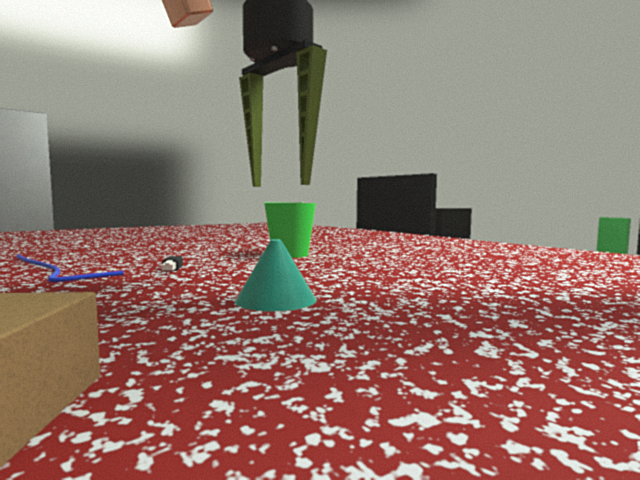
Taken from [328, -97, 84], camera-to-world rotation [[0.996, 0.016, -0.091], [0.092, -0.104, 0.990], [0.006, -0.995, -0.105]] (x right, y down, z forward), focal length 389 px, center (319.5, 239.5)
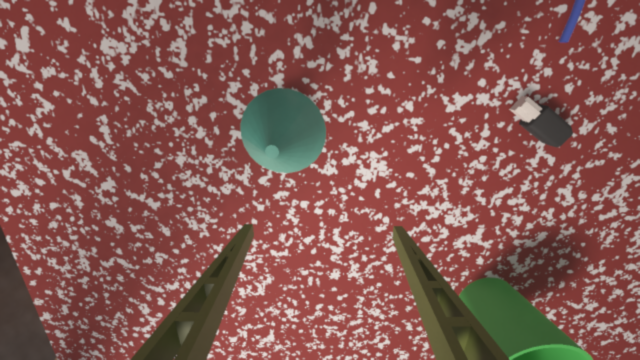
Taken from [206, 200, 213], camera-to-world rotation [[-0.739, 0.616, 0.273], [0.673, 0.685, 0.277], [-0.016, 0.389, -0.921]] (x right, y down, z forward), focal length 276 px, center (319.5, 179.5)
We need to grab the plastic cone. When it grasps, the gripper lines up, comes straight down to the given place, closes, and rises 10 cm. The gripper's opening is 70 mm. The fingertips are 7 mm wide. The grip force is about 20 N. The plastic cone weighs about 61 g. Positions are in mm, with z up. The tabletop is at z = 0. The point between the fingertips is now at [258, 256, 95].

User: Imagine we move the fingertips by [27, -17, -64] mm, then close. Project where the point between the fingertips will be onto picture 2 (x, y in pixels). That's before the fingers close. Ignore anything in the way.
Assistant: [280, 187]

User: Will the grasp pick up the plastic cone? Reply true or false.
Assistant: false

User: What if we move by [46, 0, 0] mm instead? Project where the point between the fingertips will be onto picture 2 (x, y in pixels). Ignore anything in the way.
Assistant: [260, 278]

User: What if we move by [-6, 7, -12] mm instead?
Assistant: [339, 220]
